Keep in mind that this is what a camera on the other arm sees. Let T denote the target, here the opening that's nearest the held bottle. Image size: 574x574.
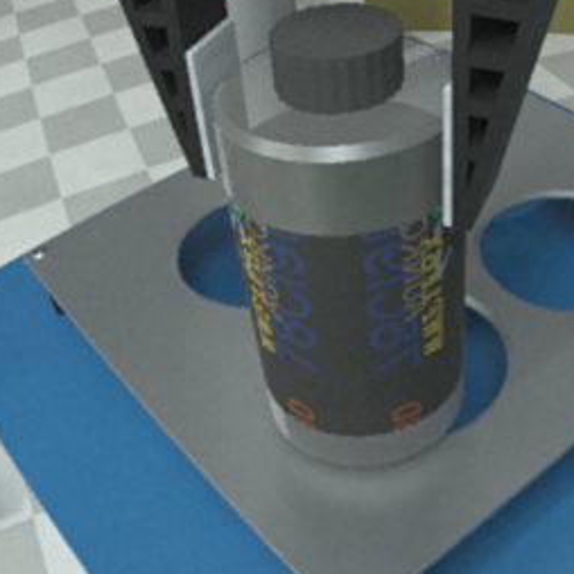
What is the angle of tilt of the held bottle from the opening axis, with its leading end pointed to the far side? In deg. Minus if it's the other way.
0
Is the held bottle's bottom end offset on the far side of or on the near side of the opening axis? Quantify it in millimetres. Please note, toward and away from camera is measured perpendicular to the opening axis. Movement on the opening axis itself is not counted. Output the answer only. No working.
12.9 mm to the near side
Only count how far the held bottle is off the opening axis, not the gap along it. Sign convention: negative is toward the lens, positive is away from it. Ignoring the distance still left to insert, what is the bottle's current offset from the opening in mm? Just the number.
-12.9
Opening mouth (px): (405, 356)
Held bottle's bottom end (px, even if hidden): (366, 393)
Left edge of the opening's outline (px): (303, 364)
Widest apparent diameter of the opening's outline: 205 px
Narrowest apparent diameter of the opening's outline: 150 px
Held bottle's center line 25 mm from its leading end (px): (360, 328)
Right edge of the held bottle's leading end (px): (455, 386)
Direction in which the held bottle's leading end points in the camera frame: [-0.02, 0.69, 0.72]
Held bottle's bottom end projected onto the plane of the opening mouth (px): (367, 394)
